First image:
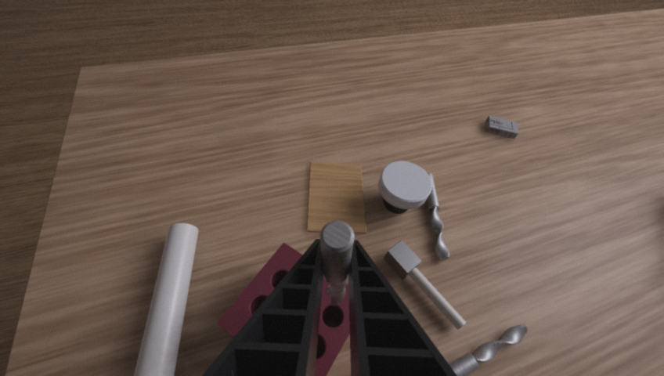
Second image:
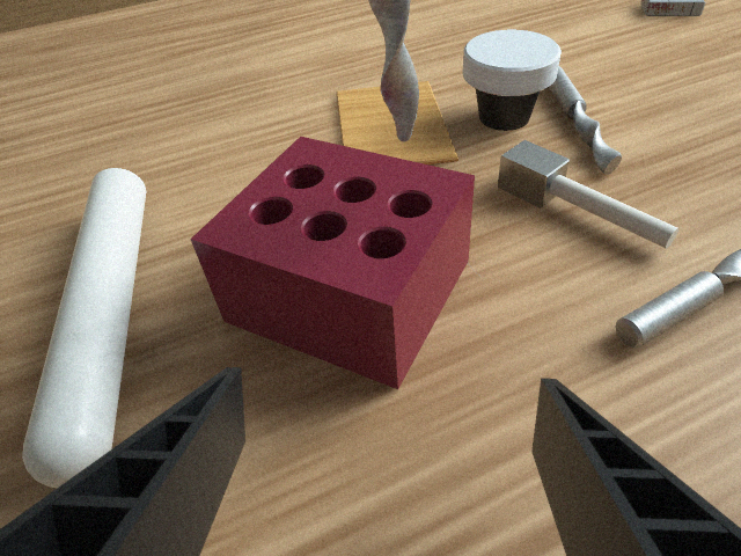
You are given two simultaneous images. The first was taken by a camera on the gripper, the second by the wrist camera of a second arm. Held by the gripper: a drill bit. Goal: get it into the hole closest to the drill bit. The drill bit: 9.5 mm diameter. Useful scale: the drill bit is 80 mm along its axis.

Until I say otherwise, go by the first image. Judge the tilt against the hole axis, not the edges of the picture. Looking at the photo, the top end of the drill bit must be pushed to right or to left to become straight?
right
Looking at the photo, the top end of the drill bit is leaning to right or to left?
left
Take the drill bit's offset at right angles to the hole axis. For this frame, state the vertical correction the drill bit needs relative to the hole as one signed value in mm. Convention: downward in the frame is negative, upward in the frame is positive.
-4.9 mm
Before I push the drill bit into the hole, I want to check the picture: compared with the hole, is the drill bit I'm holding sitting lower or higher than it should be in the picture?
higher
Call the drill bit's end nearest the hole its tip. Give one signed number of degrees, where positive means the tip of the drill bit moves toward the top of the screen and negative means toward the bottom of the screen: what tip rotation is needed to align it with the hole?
-4.3
